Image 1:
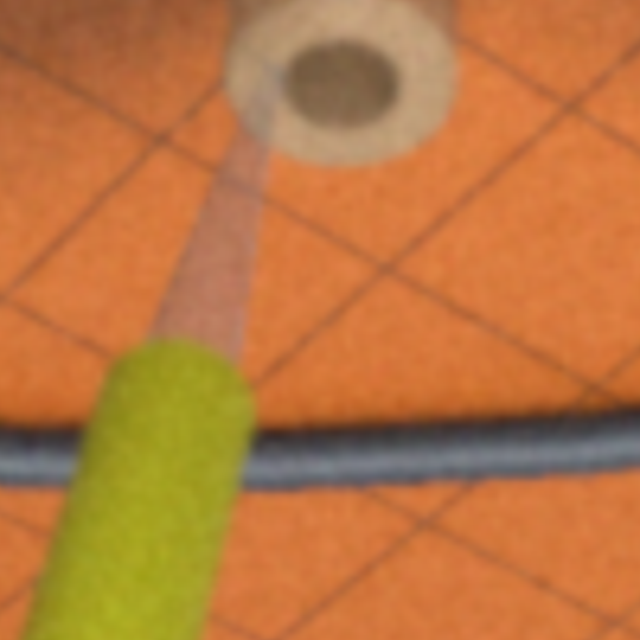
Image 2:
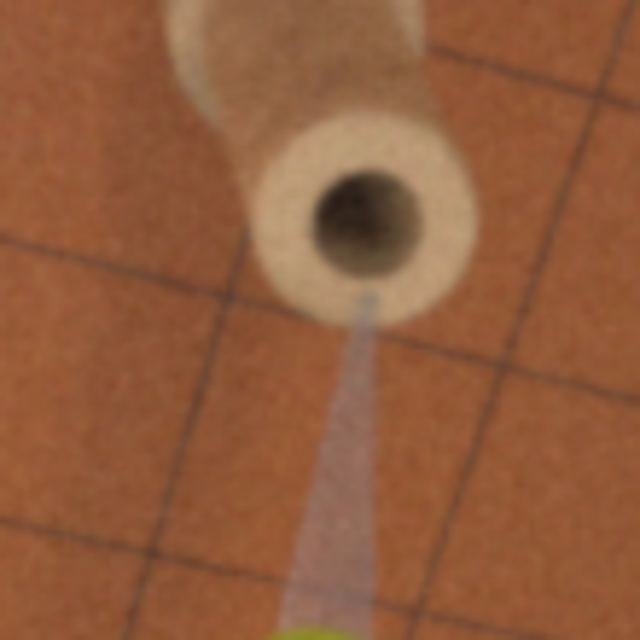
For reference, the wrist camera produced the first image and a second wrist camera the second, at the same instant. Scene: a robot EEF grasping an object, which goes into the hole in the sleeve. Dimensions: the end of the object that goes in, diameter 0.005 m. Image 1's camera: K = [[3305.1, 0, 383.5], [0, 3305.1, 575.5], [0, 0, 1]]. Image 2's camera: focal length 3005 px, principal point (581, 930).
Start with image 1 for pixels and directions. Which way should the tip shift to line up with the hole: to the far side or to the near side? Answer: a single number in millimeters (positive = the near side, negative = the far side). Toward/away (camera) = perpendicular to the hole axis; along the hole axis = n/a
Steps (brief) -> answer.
Image 1: tip at (272, 68), hole at (341, 85)
Image 2: tip at (368, 294), hole at (368, 225)
Let g be the gap along the axis, d the offset away from image 1's camera, and s the offset to the right in image 1
s ≈ -3.9 mm
In image 1 it looks -0.9 mm out along the axis: 0.67 g + 0.74 d + 0.01 s = -0.9
In image 2 it looks -1.3 mm across the axis (right is positive): 1.0 d - 0.01 s = -1.3
Solving: g = 0.2 mm, d = -1.3 mm
=> -1.3
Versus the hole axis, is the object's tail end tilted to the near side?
yes
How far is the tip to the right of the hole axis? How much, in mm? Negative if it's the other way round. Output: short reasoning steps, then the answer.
Tip at (272, 68), hole at (341, 85)
Gap along the axis ≈ 0.3 mm
Pushed straight in, it lands at (272, 65)
Its miss has a component of 69.5 px left
Scale that way ≈ 18.04 px/mm
Offset = 69.5 / 18.04 = 3.9 mm
=> -3.9
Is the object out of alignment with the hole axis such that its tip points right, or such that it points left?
right
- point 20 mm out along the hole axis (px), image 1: (338, 346)
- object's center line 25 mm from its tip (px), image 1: (207, 297)
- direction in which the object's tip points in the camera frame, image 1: [0.10, -0.57, 0.81]
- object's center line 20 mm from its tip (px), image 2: (341, 502)
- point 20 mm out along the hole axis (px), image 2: (419, 367)
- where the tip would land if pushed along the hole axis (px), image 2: (367, 292)
